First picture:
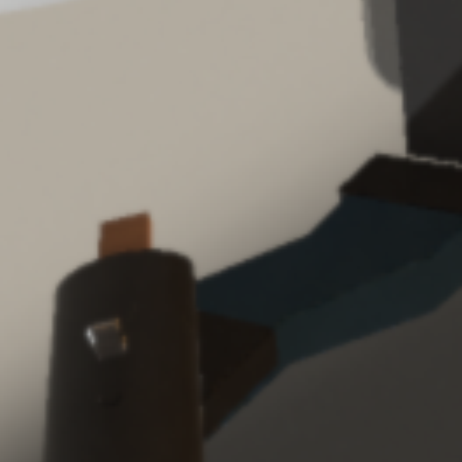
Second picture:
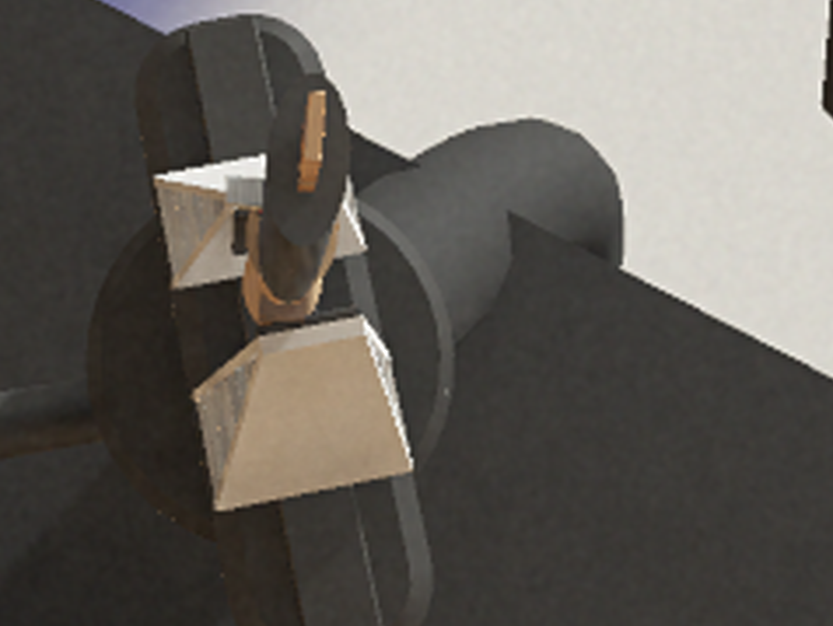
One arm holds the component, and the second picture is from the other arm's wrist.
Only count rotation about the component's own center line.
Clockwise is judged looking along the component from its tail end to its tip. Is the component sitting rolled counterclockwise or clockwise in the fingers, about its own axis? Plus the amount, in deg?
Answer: counterclockwise, 16 degrees
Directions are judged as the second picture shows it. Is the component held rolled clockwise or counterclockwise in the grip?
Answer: clockwise
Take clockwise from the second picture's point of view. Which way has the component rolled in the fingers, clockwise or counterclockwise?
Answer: clockwise
